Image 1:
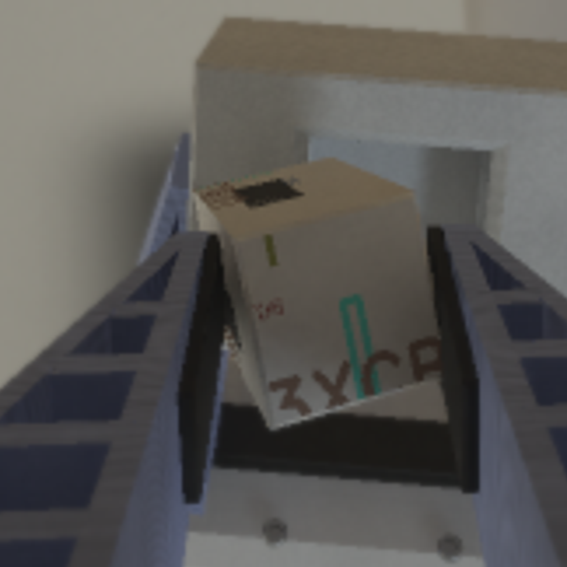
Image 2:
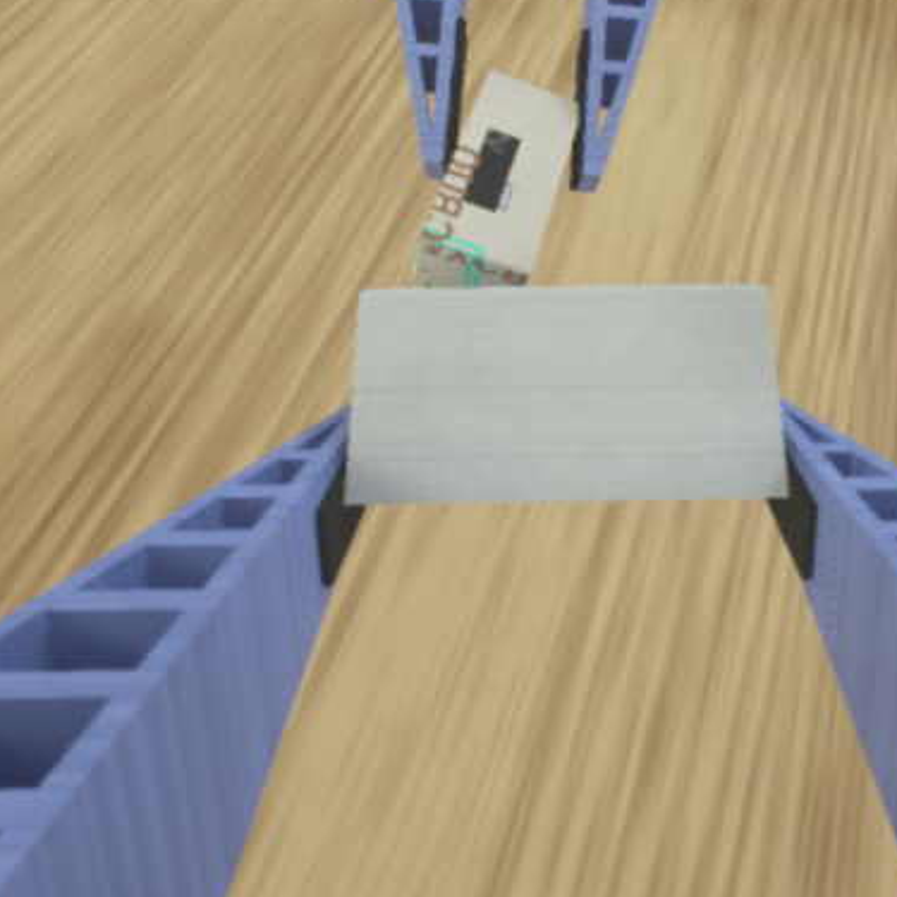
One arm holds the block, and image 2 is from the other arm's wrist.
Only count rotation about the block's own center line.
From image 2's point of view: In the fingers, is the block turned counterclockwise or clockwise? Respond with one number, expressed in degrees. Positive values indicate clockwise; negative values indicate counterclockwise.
10

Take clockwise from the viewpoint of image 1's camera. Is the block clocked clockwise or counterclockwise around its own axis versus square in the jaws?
Counterclockwise

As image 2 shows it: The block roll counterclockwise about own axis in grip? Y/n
No
